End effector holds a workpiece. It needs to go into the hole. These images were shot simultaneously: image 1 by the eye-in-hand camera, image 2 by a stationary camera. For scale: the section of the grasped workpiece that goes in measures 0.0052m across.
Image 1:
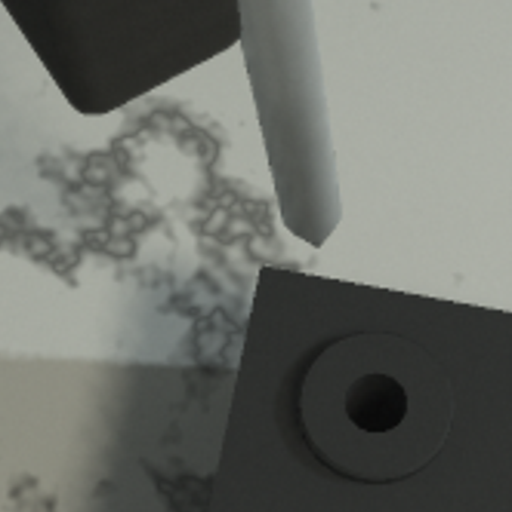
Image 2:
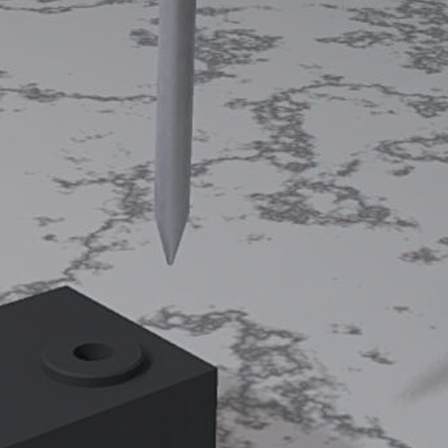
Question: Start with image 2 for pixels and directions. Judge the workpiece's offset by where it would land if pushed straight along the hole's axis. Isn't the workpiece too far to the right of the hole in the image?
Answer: Yes
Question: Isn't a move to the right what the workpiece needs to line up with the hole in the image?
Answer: No
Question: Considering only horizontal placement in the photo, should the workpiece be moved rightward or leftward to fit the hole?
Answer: It should be moved leftward.
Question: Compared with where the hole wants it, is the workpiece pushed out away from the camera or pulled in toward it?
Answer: Pulled in
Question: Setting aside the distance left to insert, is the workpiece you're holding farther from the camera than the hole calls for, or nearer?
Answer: Nearer
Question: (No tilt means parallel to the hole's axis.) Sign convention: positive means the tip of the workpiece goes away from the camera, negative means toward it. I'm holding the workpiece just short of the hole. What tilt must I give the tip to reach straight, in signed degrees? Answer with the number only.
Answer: 5
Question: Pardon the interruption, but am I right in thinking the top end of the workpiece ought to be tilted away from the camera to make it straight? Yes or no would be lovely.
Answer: No
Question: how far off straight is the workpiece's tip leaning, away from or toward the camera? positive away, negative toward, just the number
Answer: -5°
